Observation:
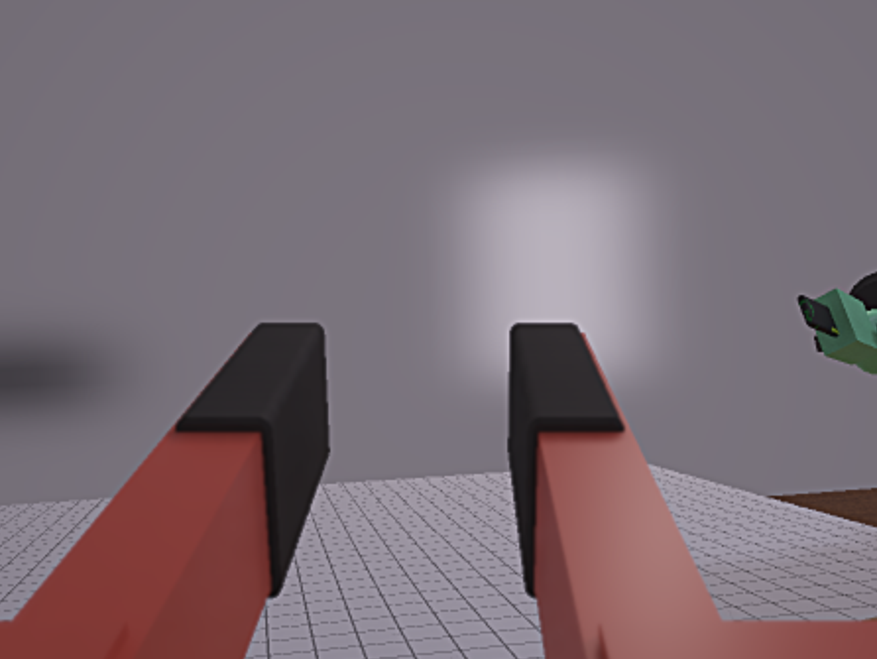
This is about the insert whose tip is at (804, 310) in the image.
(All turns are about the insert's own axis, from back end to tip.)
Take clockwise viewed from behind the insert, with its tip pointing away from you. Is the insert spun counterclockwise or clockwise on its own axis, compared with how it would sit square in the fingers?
Clockwise
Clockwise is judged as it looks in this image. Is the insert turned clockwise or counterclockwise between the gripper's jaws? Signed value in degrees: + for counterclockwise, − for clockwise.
17.5
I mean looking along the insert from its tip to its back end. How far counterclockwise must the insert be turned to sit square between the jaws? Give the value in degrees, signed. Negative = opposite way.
-17.5
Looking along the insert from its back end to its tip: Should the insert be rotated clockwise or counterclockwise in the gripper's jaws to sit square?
Counterclockwise
